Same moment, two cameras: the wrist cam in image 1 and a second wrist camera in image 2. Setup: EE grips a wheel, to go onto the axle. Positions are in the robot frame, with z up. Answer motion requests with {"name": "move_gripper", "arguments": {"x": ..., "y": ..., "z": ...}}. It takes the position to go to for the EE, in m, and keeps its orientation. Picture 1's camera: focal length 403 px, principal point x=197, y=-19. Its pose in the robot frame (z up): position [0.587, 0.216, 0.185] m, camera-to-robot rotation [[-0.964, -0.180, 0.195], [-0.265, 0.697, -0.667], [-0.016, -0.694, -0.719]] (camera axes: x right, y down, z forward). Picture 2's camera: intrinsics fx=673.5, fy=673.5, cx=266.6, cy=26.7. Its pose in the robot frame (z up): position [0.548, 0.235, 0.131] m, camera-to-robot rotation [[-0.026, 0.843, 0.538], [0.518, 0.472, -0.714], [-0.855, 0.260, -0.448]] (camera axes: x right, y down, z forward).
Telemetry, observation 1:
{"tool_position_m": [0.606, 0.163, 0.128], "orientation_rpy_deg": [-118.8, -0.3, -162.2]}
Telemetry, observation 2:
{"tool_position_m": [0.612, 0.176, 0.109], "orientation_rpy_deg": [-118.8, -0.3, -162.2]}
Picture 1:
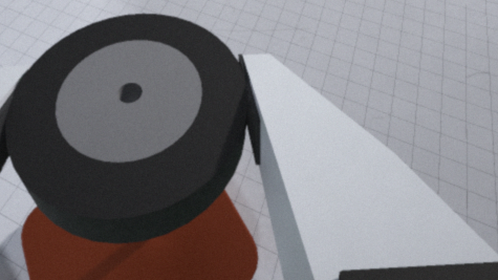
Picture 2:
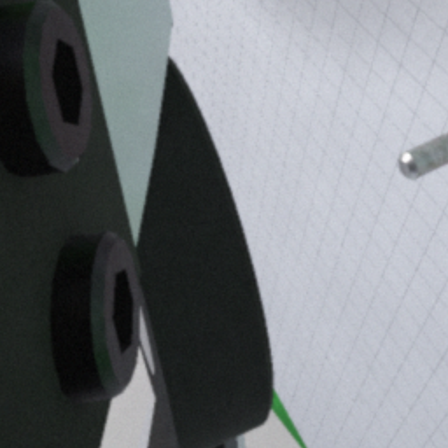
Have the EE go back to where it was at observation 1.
{"name": "move_gripper", "arguments": {"x": 0.606, "y": 0.163, "z": 0.128}}

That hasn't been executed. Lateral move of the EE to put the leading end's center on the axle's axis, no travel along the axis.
{"name": "move_gripper", "arguments": {"x": 0.615, "y": 0.179, "z": 0.109}}
